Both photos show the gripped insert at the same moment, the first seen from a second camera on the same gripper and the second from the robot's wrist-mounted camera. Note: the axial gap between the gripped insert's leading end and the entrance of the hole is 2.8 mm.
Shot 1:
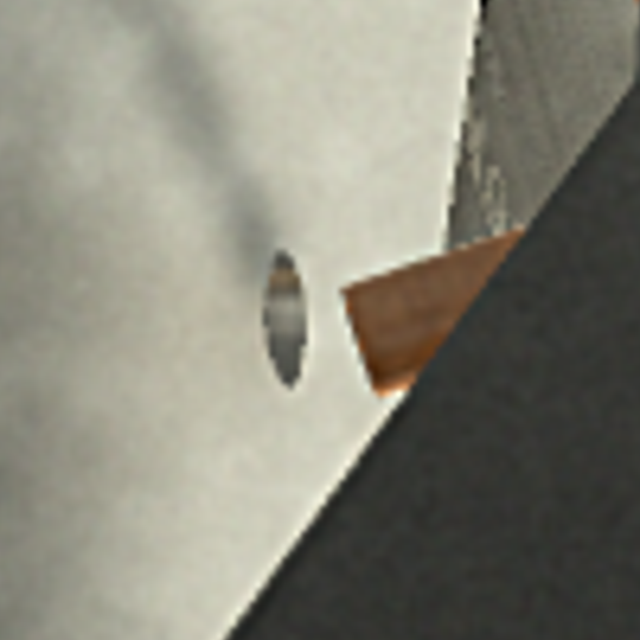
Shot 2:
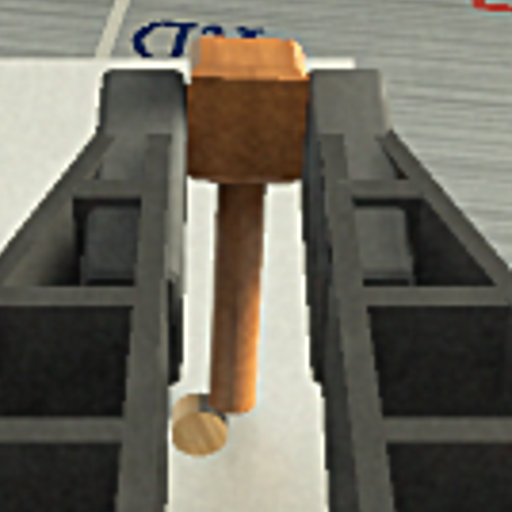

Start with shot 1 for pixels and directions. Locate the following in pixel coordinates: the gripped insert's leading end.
[357, 343]
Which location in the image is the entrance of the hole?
[286, 319]
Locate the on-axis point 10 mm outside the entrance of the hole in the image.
[463, 288]
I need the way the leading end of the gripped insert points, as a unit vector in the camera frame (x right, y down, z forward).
[-0.94, 0.32, -0.14]
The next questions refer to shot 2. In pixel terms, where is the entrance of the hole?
[199, 423]
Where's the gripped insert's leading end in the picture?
[231, 396]
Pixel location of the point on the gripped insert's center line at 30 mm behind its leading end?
[244, 112]
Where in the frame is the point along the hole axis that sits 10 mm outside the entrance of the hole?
[198, 352]
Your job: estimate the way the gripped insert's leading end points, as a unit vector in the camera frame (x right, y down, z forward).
[-0.04, 0.94, 0.34]
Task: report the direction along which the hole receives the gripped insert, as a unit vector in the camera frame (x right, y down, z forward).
[0.00, 0.79, 0.61]
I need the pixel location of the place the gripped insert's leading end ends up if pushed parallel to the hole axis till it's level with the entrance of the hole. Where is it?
[231, 416]
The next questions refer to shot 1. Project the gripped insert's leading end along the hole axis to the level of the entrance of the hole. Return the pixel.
[307, 351]
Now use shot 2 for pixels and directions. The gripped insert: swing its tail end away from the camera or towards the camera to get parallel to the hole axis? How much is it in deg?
Towards, 18°
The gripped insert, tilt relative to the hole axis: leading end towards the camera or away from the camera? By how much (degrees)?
Towards, 18°
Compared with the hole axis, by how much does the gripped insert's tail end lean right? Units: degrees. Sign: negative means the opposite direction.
2
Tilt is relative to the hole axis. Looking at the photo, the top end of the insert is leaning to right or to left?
right
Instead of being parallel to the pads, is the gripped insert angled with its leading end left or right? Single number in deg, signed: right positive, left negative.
-2
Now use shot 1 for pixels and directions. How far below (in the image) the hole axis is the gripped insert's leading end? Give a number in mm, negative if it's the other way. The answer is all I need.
1.9
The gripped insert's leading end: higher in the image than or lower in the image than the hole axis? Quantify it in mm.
Lower, 1.9 mm
